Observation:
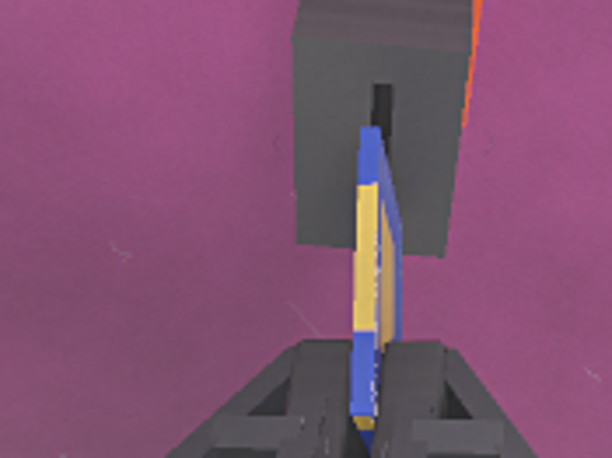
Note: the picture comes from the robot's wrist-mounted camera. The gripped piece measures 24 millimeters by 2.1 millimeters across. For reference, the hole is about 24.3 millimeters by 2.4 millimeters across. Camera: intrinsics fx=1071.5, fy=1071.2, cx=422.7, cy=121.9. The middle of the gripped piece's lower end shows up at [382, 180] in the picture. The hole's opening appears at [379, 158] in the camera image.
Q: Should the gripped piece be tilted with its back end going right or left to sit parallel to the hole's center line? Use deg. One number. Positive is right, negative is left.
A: -6
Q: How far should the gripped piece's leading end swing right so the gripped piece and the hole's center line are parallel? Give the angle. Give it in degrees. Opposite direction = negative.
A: 6
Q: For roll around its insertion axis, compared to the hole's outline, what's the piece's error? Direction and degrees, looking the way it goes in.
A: Counterclockwise 8°
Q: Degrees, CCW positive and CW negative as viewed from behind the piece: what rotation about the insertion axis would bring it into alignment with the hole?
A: -8°
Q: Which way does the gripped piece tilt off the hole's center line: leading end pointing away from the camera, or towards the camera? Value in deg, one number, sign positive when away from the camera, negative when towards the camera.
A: -12
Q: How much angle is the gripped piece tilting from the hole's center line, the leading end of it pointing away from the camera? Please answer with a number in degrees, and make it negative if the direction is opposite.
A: -12
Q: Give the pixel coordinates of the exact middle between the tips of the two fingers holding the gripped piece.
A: [379, 385]
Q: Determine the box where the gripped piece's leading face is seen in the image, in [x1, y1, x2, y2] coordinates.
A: [360, 125, 402, 228]
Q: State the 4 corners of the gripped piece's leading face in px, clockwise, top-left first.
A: [360, 126], [379, 125], [402, 227], [385, 228]
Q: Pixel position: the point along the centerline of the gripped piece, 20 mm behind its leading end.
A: [379, 340]
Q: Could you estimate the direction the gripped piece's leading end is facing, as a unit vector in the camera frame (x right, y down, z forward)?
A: [0.00, -0.84, 0.55]
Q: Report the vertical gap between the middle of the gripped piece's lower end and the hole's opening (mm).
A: 4.0 mm
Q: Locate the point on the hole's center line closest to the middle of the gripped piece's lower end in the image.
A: [376, 182]
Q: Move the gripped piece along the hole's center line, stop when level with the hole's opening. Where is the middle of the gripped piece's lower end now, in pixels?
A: [386, 156]
